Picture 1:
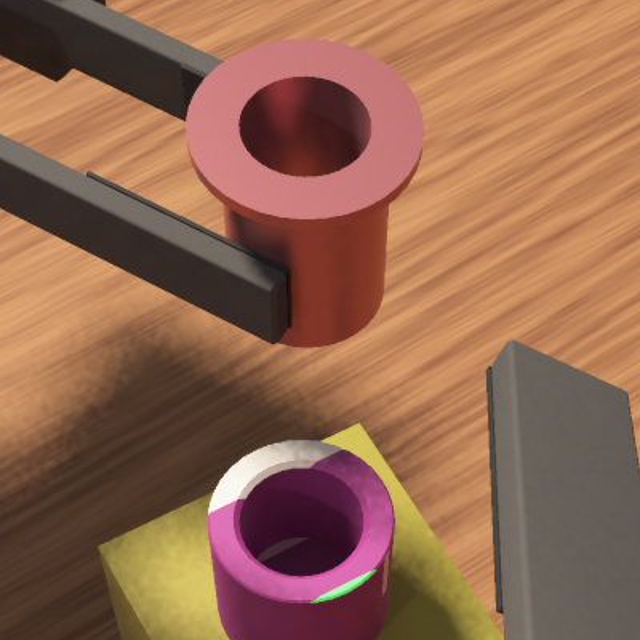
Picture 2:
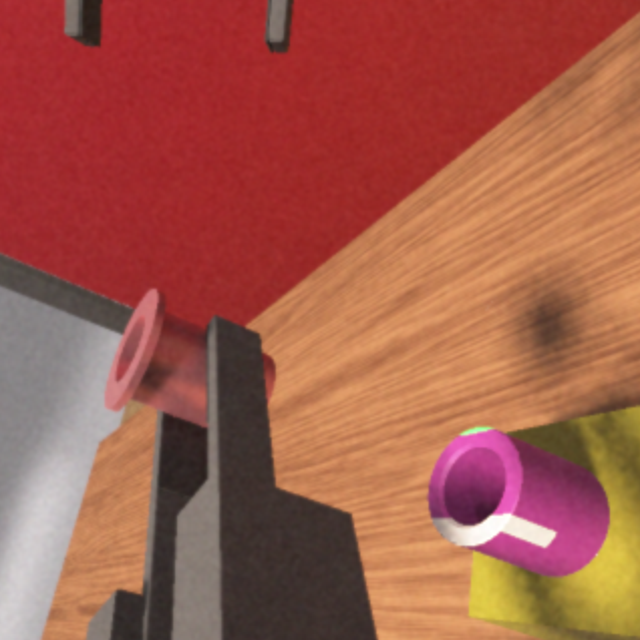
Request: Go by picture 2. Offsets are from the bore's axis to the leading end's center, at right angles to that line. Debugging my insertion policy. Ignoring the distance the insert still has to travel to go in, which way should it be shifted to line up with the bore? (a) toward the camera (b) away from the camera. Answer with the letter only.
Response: a
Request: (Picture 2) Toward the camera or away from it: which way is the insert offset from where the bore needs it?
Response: Away
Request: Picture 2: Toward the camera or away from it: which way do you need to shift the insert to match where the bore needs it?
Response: Toward
